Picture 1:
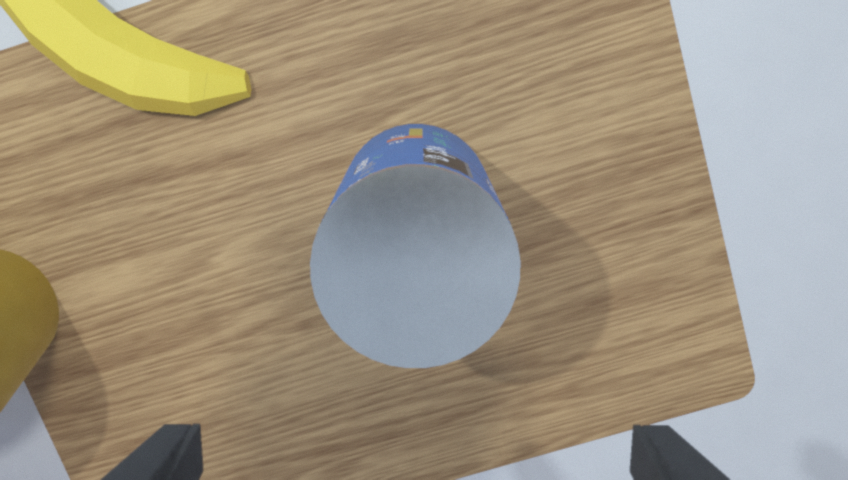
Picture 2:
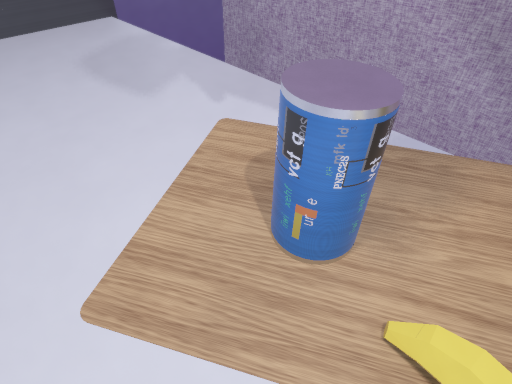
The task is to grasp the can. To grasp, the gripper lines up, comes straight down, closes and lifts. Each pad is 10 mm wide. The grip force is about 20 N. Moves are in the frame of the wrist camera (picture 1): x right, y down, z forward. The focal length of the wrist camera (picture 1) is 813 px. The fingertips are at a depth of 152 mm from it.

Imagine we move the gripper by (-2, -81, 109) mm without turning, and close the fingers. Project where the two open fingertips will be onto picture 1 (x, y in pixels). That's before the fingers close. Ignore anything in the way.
(289, 106) and (538, 107)

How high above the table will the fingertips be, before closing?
103 mm

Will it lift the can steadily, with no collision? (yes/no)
no

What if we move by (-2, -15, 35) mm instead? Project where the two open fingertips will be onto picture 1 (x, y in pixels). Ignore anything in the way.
(237, 340) and (584, 341)

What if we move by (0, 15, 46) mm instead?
(254, 460) and (582, 460)

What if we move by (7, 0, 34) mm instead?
(274, 409) and (623, 409)

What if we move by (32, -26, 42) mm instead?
(386, 292) and (720, 293)
